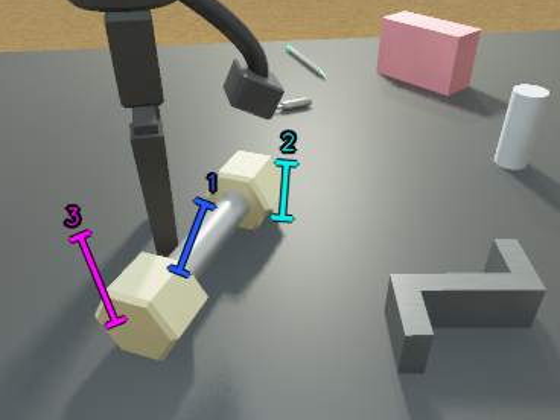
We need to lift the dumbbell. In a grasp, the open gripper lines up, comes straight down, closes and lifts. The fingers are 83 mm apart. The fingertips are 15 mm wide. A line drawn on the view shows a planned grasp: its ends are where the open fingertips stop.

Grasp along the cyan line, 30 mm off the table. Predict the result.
It slips out as the fingers close.
